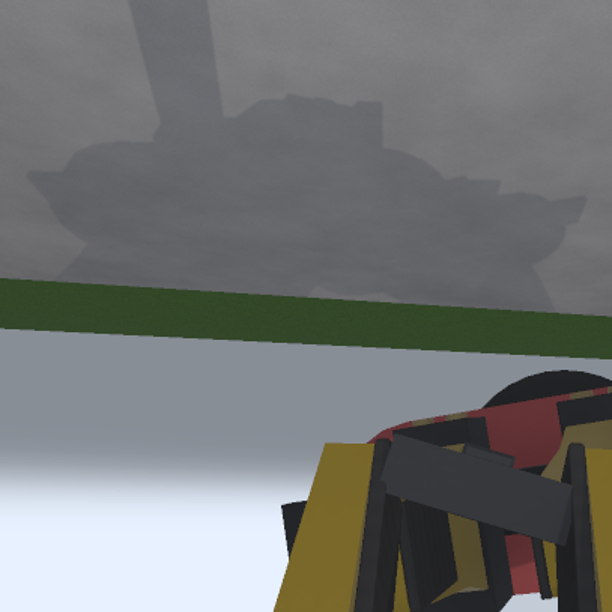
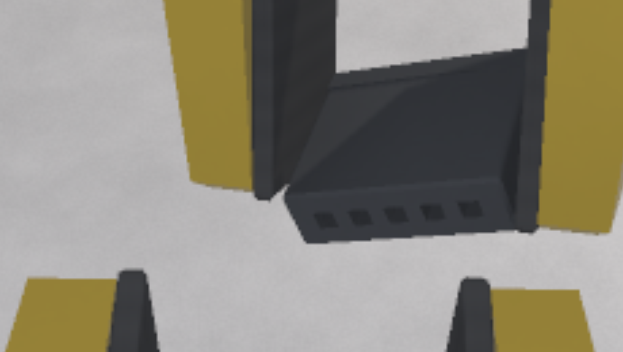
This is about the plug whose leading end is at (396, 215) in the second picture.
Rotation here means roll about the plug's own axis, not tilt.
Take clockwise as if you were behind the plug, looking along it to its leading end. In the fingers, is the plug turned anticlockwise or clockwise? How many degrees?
clockwise, 15°
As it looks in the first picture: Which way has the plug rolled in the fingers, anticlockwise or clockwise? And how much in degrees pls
clockwise, 15°
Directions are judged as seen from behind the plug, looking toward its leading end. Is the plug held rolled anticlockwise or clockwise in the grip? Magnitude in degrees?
clockwise, 15°
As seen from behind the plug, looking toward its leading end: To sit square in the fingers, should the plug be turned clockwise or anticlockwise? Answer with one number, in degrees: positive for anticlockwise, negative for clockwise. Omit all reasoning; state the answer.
15
